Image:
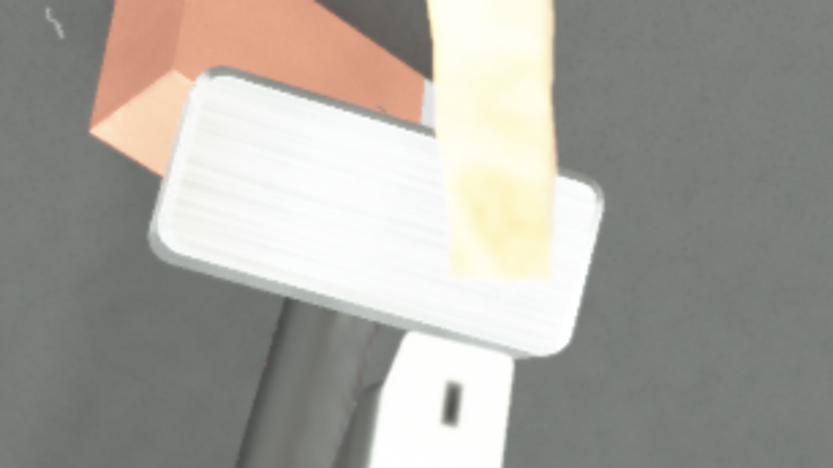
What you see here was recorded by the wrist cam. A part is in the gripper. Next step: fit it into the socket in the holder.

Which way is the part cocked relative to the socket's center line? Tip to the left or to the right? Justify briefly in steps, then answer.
Tip at [506, 281]
20 mm back along its center line: [496, 75]
If it were straight, that would be at [594, 88]
The difference has a component of 95.0 px to the left
At about 16.69 px/mm, that's 95.0 / 16.69 = 5.7 mm
Its back end leans asin(5.7 / 20) = 17° that way, so its tip points to the right
Final answer: Right
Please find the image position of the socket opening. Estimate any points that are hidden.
[452, 403]
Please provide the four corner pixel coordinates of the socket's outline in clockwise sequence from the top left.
[444, 376], [465, 382], [459, 430], [437, 425]
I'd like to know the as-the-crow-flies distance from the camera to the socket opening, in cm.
17.8 cm
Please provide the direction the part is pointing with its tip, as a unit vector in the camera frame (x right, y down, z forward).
[-0.04, 0.55, 0.83]
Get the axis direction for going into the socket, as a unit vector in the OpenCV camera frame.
[-0.33, 0.52, 0.79]
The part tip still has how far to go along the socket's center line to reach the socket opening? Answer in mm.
15.1 mm
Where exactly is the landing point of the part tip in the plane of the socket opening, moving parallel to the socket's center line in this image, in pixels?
[450, 403]
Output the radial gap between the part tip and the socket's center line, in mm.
0.1 mm
